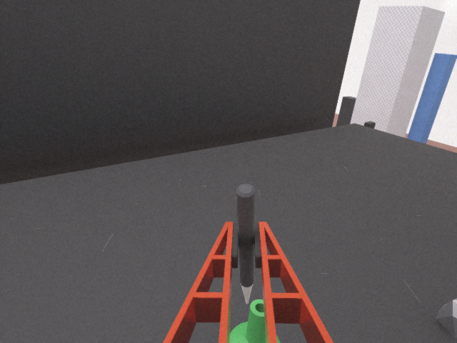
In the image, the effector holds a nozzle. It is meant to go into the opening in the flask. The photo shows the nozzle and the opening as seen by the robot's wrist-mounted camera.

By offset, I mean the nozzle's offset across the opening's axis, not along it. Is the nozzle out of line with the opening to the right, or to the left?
left
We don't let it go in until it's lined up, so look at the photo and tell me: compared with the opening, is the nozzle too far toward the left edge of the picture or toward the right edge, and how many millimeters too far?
Toward the left edge, 8 mm
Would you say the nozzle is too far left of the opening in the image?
Yes
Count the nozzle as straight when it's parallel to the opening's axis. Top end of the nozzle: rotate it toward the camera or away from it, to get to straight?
Away
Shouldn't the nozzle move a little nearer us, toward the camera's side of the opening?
No
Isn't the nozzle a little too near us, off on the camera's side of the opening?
Yes
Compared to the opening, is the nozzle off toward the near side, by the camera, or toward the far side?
Toward the near side, 11 mm.
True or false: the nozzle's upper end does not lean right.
true
